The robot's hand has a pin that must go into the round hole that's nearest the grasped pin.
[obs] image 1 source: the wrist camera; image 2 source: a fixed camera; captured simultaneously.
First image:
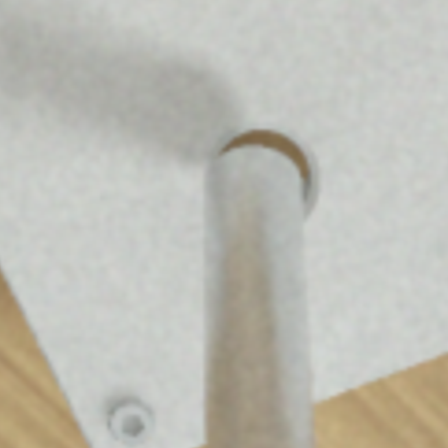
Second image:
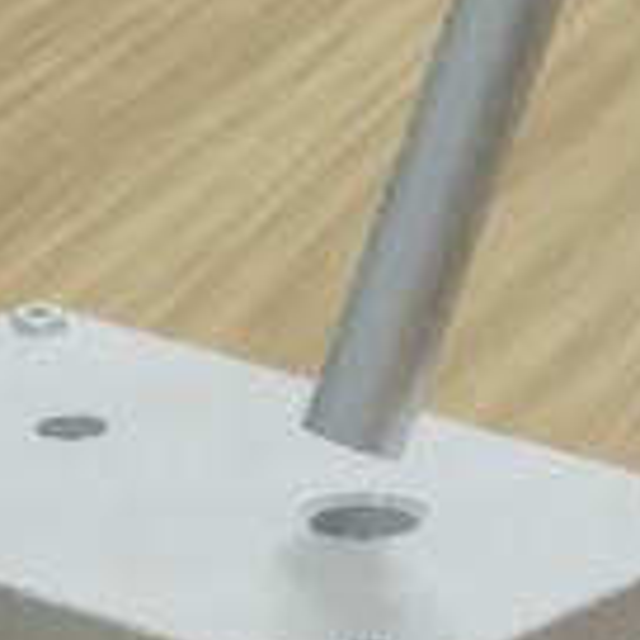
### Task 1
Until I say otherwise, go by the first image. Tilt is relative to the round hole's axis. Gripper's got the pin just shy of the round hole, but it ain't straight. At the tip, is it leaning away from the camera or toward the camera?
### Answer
Toward

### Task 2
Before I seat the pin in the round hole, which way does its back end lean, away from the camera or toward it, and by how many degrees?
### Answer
Away from the camera, by 23.2 degrees.

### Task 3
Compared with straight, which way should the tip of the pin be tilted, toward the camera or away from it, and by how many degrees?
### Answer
Away from the camera, 23.2°

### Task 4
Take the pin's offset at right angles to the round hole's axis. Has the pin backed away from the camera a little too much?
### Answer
No

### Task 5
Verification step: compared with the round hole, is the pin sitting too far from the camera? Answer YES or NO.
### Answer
NO

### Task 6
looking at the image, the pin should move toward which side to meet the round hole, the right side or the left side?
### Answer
the right side

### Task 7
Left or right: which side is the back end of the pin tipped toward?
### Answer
Right
